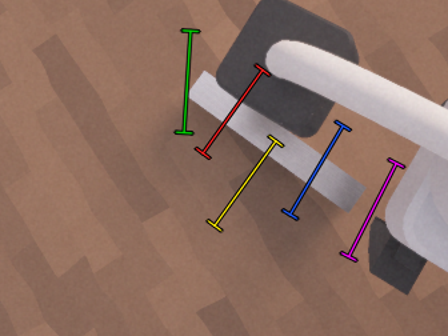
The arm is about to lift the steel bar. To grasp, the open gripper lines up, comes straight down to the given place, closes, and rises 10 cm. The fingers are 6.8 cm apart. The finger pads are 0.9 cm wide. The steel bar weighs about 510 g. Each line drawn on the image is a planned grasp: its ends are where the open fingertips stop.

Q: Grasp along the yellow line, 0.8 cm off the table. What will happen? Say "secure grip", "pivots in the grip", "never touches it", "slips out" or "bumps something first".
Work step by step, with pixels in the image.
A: Open fingertips: (214, 225) and (275, 141)
Way in: a finger hits the steel bar at (283, 143).
Answer: bumps something first
